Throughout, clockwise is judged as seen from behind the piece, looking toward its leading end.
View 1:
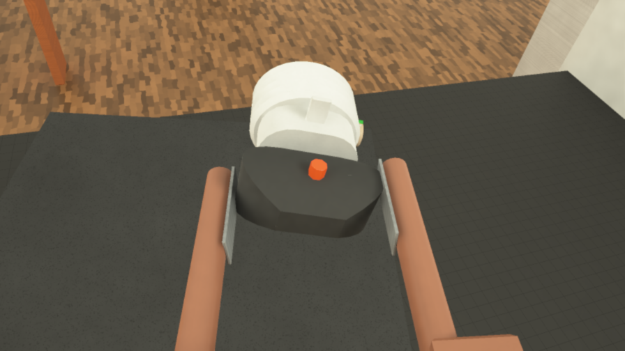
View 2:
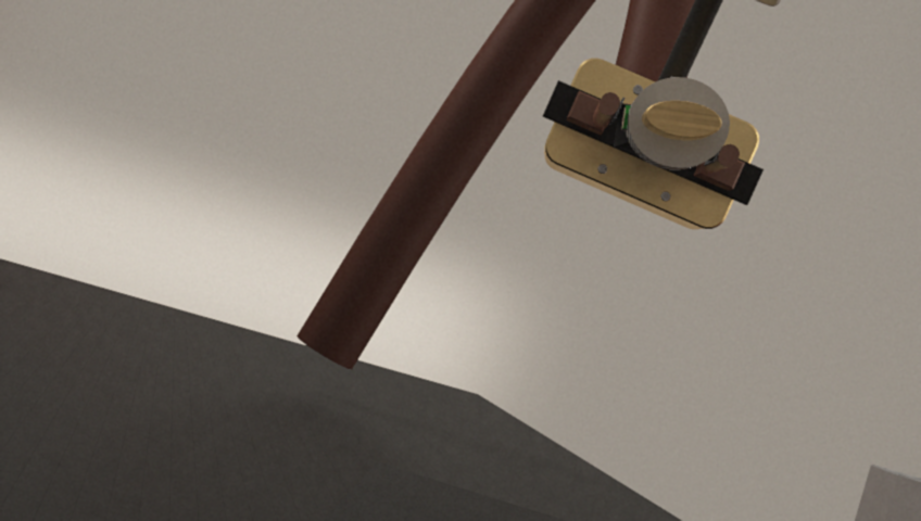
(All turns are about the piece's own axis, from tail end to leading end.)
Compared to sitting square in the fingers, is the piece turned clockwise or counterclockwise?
clockwise
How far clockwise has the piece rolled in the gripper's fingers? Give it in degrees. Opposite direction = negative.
16
